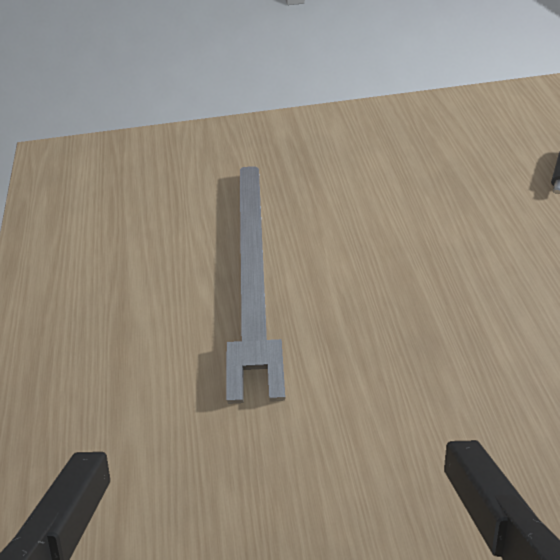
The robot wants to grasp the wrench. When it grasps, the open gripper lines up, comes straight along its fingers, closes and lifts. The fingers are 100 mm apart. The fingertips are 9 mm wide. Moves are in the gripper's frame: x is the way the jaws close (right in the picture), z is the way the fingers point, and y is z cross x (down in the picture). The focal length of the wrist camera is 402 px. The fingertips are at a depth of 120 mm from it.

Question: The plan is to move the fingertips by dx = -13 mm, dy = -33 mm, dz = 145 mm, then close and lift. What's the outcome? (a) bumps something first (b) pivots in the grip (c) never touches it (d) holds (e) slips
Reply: d

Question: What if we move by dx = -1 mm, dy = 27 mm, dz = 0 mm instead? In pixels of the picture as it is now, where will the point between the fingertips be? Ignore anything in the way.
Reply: (276, 533)

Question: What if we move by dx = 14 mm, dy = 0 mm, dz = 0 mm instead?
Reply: (323, 460)
